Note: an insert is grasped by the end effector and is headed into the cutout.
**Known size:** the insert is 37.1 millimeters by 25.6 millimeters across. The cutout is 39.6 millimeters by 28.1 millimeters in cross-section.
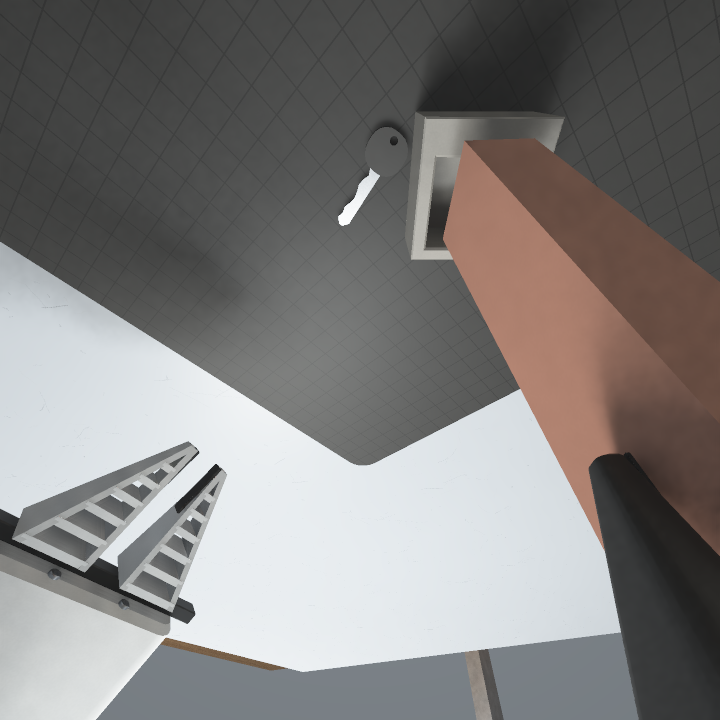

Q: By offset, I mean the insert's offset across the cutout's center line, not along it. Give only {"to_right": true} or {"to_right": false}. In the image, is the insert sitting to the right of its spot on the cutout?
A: {"to_right": true}

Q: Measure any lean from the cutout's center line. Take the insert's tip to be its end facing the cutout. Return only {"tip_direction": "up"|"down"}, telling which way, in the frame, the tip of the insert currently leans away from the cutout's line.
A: {"tip_direction": "up"}

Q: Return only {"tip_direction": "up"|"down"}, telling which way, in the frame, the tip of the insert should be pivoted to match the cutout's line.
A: {"tip_direction": "down"}

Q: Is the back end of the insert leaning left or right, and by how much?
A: Right, 7.5°

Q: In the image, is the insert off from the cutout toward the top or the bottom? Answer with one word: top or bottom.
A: top

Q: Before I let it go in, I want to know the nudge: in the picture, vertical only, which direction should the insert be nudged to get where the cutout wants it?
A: Down

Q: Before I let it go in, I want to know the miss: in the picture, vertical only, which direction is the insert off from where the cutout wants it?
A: Up
